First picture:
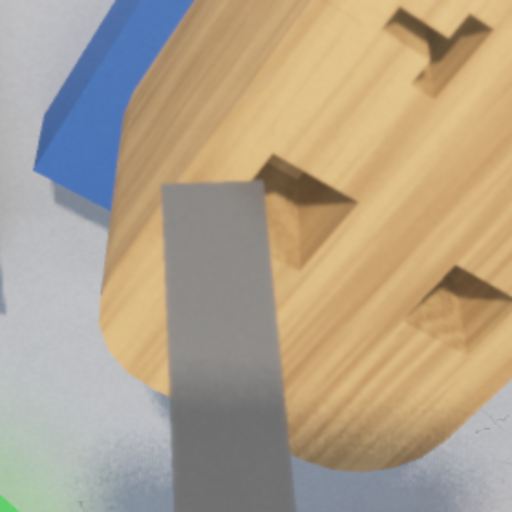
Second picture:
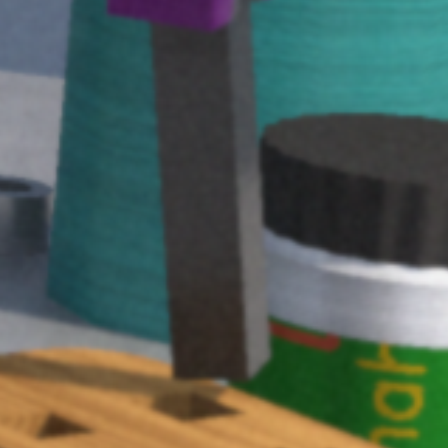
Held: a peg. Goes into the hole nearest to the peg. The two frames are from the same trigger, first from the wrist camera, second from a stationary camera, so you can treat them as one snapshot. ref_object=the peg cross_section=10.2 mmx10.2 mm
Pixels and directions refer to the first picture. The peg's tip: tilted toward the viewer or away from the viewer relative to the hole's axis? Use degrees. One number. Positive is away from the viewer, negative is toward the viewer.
-8
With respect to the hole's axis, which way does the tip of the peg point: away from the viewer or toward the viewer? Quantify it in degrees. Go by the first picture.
Toward, 8°
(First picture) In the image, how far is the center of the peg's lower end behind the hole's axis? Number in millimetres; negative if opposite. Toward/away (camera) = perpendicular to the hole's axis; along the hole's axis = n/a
-2
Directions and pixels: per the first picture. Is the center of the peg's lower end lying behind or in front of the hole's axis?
In front
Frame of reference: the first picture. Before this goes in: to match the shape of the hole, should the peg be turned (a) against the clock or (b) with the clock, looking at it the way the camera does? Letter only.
b
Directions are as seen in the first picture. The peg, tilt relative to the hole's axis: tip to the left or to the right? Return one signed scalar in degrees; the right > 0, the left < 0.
-4
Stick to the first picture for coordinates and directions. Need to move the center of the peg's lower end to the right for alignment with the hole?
Yes
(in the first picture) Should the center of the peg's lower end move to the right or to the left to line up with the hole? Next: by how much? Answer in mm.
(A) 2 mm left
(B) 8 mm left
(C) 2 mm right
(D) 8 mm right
D
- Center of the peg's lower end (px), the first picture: [212, 217]
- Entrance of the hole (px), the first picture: [286, 214]
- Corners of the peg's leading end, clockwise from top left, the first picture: [160, 181], [263, 178], [261, 251], [164, 255]
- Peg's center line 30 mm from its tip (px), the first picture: [228, 450]
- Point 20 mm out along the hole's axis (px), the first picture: [288, 338]
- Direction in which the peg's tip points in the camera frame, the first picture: [-0.06, -0.82, 0.56]
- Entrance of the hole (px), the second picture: [187, 406]
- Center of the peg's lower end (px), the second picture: [221, 369]
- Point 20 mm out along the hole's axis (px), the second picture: [202, 255]
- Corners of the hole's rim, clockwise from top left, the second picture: [127, 399], [191, 391], [247, 413], [182, 422]
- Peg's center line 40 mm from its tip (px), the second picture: [203, 66]
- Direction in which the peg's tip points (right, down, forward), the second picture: [0.05, 0.93, 0.37]
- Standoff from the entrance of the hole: 4 mm
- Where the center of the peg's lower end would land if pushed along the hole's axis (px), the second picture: [219, 395]
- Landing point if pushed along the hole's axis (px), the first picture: [213, 197]
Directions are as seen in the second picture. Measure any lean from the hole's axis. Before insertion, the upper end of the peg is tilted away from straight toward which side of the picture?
Left
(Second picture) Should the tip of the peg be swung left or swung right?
It should be swung left.
